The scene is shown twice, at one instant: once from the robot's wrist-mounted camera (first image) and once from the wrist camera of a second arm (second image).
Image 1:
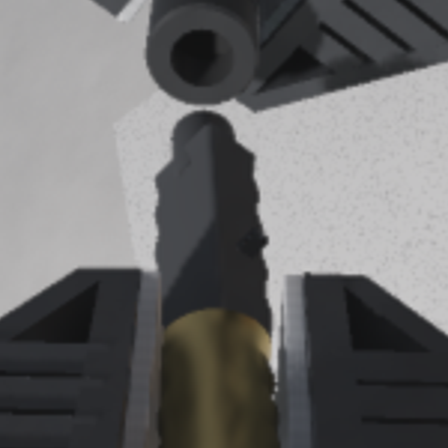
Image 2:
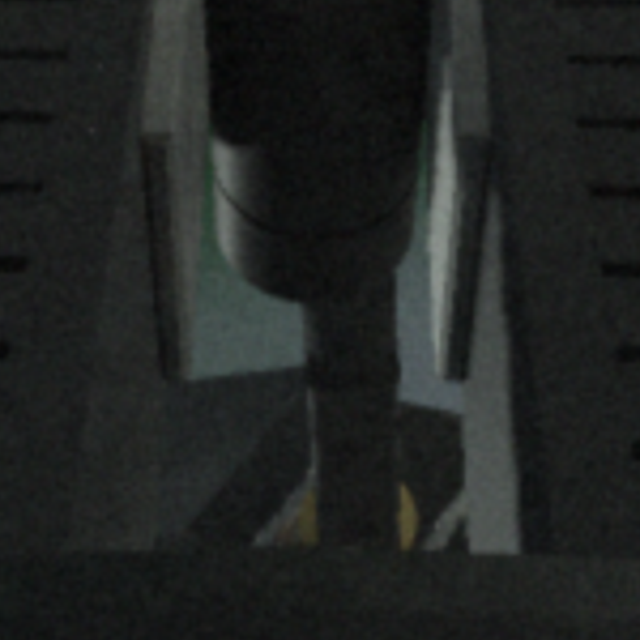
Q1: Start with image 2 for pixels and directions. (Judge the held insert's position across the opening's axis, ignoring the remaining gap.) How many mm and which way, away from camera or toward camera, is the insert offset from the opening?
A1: 2.1 mm away from the camera.
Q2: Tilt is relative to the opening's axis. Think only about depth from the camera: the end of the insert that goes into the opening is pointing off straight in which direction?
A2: Away from the camera
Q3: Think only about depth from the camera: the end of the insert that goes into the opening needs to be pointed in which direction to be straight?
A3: Toward the camera
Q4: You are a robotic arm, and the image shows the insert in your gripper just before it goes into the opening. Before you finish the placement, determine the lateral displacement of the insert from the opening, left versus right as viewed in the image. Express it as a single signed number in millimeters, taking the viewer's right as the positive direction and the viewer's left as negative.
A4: +1.9 mm
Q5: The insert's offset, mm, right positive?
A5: 1.9 mm
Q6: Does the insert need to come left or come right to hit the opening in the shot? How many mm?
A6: Left, 1.9 mm
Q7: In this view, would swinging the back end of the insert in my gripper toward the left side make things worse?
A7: No
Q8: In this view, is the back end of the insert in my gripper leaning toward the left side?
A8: No
